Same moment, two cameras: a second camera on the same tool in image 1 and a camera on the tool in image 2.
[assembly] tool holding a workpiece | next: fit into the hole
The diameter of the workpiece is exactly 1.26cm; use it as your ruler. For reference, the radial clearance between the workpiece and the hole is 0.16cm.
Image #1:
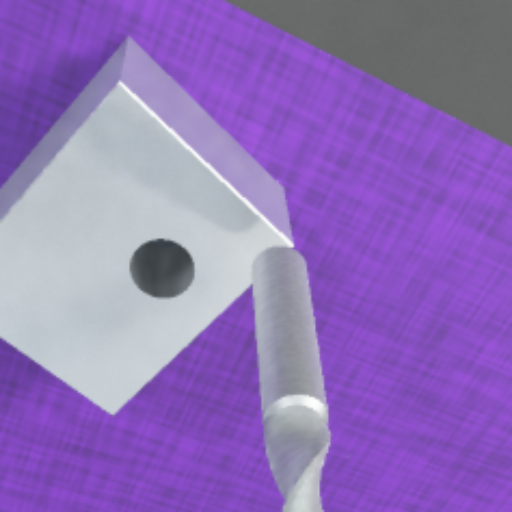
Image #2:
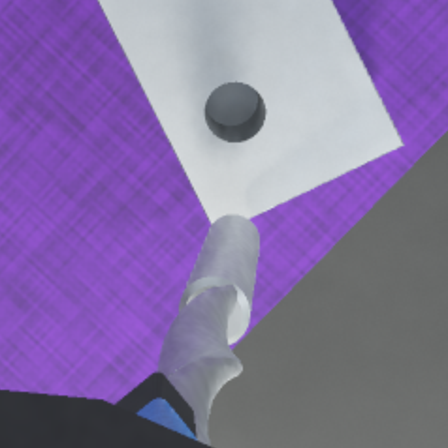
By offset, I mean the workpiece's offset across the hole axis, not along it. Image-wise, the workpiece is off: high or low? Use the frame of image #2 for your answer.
Low
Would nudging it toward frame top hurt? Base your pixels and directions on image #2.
No
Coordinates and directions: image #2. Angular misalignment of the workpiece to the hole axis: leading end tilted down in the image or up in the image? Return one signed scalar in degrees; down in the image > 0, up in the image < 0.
+2
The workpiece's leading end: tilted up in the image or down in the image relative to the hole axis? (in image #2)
Down
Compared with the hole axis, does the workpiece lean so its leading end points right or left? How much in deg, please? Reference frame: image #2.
Right, 6°
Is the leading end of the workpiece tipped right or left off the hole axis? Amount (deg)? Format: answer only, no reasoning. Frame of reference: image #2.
Right, 6°
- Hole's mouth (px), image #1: [162, 269]
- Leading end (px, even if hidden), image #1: [278, 267]
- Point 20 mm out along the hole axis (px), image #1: [160, 310]
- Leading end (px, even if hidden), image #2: [233, 239]
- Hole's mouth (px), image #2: [235, 112]
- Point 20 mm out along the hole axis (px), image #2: [238, 123]
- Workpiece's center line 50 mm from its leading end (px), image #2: [214, 309]
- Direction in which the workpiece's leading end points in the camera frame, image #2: [0.17, -0.01, 0.99]
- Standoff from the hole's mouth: 16 mm
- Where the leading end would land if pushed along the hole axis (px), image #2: [231, 221]
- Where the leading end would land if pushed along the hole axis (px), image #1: [274, 236]
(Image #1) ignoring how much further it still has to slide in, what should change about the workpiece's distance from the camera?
make it farther
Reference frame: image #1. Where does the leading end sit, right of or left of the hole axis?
Right
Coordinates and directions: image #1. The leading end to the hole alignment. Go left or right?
Left
